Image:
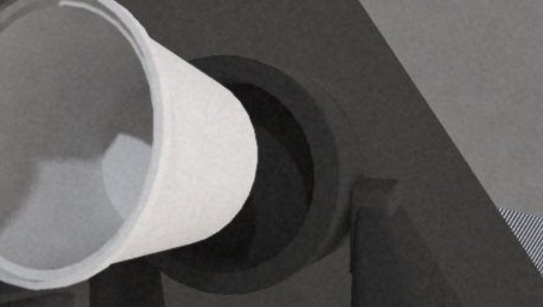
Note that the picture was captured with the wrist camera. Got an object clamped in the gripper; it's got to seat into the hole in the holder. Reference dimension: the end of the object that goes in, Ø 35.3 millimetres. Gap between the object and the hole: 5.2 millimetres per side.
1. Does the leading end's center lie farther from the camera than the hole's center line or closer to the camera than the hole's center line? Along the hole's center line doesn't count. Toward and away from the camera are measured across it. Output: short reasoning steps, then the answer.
Leading end at (170, 158), hole at (209, 175)
Gap along the axis ≈ 19.2 mm
Pushed straight in, it lands at (211, 156)
Its miss has a component of 4.0 px closer to the camera
Scale that way ≈ 4.07 px/mm
Offset = 4.0 / 4.07 = 1.0 mm
Answer: closer
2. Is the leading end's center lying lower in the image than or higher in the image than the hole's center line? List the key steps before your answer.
Leading end at (170, 158), hole at (209, 175)
Gap along the axis ≈ 19.2 mm
Pushed straight in, it lands at (211, 156)
Its miss has a component of 19.0 px up in the image
Scale that way ≈ 4.29 px/mm
Offset = 19.0 / 4.29 = 4.4 mm
Answer: higher
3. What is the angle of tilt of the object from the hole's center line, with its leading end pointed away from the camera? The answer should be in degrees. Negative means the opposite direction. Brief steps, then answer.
Leading end at (170, 158)
30 mm back along its center line: (81, 144)
If it were straight, that would be at (80, 163)
The difference has a component of 1.5 px closer to the camera
At about 4.82 px/mm, that's 1.5 / 4.82 = 0.3 mm
Its tail end leans asin(0.3 / 30) = 1° that way, so its leading end points farther from the camera
Answer: +1
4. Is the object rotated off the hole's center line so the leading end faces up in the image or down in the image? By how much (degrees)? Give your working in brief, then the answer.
Leading end at (170, 158)
30 mm back along its center line: (81, 144)
If it were straight, that would be at (80, 163)
The difference has a component of 19.0 px up in the image
At about 6.08 px/mm, that's 19.0 / 6.08 = 3.1 mm
Its tail end leans asin(3.1 / 30) = 6° that way, so its leading end points down in the image
Answer: 6° down
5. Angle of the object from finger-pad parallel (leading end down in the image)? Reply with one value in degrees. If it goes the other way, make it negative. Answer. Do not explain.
+6
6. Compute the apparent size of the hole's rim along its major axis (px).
197
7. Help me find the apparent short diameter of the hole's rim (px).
186
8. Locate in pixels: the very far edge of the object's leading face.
(100, 165)
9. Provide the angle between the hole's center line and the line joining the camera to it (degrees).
25
